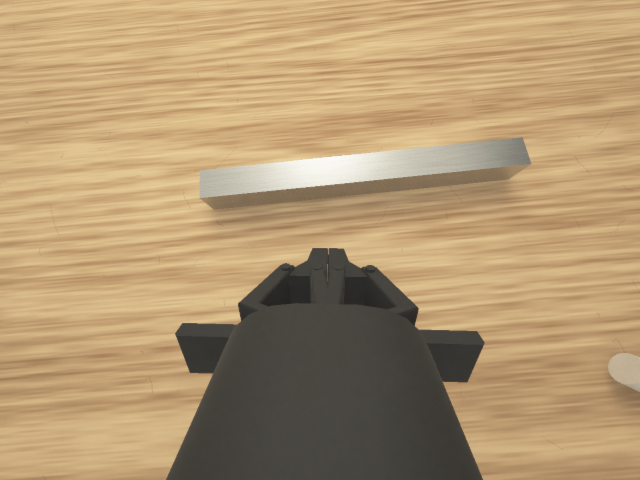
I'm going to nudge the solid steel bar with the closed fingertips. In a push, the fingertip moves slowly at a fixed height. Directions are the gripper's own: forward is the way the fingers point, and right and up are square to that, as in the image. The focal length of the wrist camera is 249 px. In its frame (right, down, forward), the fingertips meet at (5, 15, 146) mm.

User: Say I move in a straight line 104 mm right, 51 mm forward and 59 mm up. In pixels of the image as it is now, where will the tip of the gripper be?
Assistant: (490, 148)

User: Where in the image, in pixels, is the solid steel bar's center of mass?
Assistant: (360, 175)

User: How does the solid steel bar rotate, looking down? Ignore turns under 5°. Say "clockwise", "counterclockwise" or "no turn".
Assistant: counterclockwise

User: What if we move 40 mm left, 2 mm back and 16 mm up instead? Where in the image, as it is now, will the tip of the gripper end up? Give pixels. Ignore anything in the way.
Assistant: (255, 241)

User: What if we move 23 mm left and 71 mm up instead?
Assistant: (279, 134)

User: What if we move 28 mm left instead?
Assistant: (280, 264)

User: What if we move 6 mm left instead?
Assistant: (317, 265)

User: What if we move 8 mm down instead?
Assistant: (327, 277)
